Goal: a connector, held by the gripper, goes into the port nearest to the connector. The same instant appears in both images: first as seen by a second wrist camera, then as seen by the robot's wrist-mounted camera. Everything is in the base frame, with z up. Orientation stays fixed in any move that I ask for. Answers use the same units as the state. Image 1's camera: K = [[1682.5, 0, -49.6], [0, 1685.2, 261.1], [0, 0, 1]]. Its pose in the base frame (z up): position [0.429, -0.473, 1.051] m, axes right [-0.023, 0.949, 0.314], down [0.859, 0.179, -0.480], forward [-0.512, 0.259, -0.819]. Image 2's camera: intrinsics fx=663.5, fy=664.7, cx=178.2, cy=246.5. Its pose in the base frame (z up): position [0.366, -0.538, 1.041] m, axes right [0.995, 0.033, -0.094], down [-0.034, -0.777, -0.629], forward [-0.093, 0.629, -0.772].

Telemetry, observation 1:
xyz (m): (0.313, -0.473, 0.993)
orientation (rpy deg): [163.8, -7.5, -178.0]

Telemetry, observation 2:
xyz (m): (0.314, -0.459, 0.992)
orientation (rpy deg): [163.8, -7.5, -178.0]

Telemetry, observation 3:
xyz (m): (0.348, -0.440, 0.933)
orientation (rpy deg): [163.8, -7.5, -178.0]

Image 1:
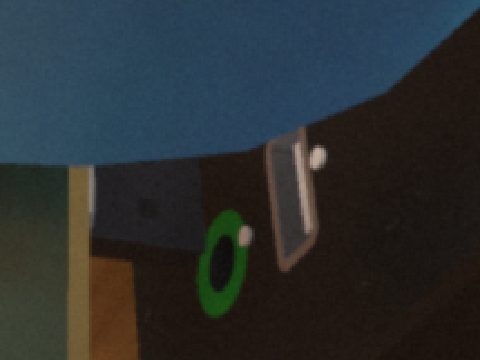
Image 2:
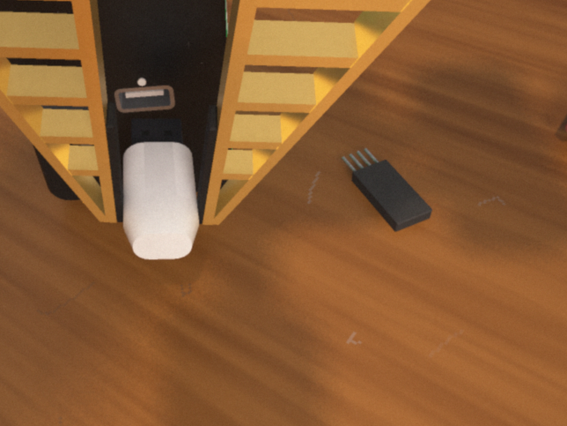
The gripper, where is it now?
(0.348, -0.440, 0.933)
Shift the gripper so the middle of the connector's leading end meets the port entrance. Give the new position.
(0.345, -0.430, 0.933)
